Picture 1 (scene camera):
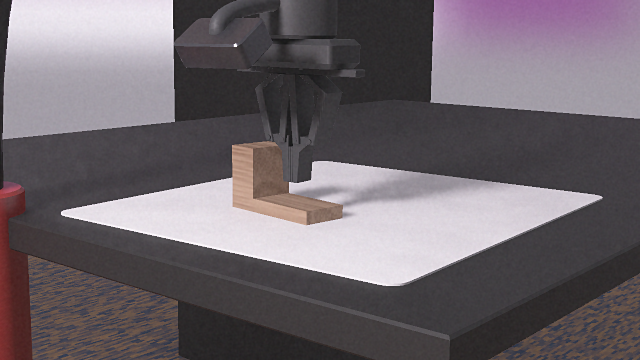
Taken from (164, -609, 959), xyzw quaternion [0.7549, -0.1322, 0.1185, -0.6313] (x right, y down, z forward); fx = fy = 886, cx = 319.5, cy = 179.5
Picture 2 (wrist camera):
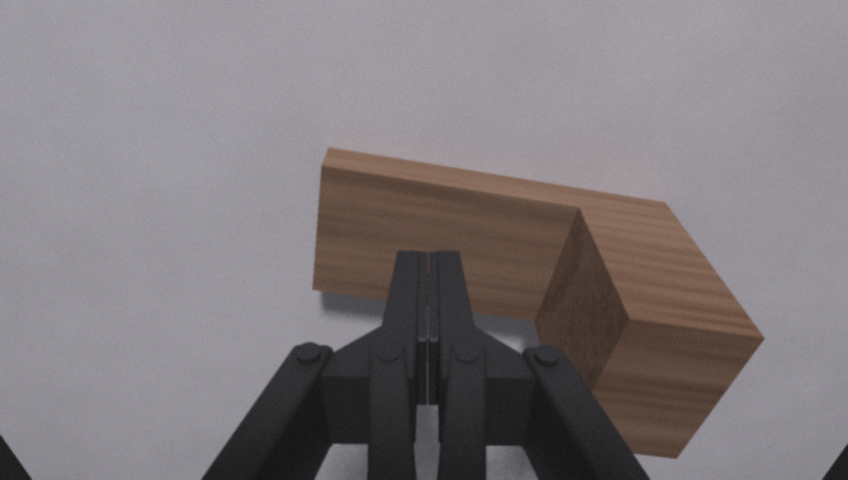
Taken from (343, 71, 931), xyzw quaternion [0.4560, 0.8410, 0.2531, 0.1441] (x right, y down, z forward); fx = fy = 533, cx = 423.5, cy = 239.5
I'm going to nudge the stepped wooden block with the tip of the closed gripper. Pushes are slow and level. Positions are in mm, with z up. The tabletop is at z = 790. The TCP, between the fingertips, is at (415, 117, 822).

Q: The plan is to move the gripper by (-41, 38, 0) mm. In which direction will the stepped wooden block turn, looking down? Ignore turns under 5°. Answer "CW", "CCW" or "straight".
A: CW
